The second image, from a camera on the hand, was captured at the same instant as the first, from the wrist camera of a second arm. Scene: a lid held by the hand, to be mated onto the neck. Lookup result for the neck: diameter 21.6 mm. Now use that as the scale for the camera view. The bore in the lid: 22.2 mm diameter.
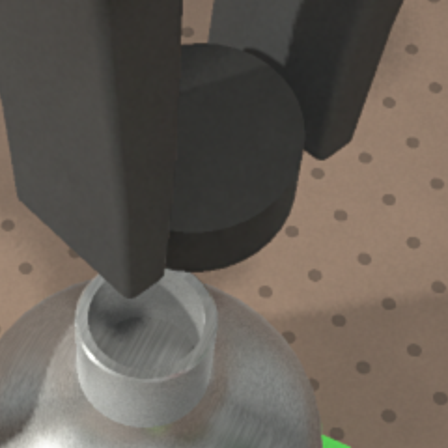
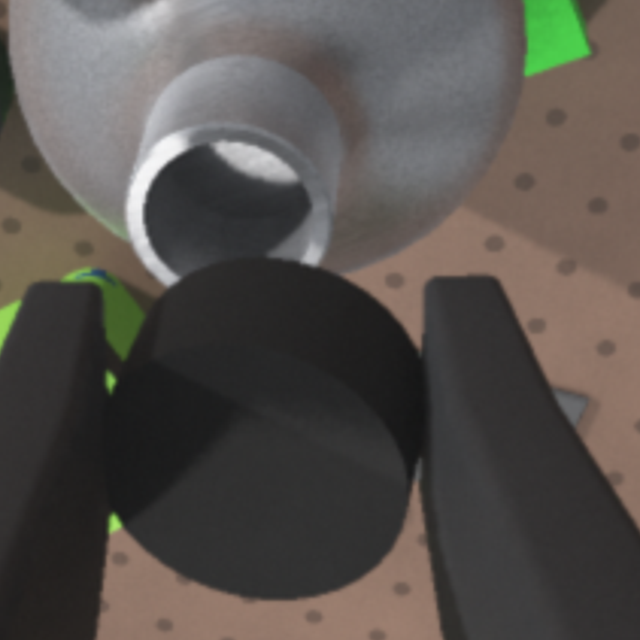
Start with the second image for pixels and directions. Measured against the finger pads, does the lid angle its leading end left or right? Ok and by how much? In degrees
right, 12°

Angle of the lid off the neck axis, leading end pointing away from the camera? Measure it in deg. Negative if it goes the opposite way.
-5

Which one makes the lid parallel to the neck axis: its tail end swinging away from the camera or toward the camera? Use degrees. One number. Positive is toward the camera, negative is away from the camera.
5

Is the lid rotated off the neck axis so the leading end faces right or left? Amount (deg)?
right, 6°

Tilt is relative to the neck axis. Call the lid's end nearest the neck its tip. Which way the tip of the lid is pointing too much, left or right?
It points too much to the right.
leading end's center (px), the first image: [194, 181]
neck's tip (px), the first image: [146, 317]
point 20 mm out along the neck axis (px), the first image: [149, 250]
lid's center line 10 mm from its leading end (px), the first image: [195, 147]
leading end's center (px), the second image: [280, 382]
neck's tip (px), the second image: [227, 219]
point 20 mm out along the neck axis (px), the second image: [205, 321]
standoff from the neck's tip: 29.4 mm
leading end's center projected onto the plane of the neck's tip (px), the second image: [302, 223]
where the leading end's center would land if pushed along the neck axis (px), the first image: [184, 288]
